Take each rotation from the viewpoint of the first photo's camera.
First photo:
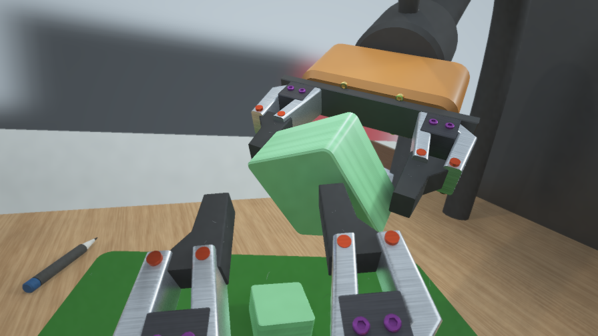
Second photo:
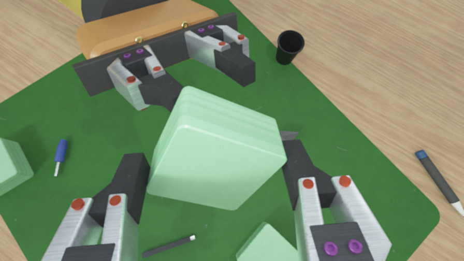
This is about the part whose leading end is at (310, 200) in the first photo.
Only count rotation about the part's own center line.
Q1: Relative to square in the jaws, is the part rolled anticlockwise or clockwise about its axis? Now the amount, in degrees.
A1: anticlockwise, 31°
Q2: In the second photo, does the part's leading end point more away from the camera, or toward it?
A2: away
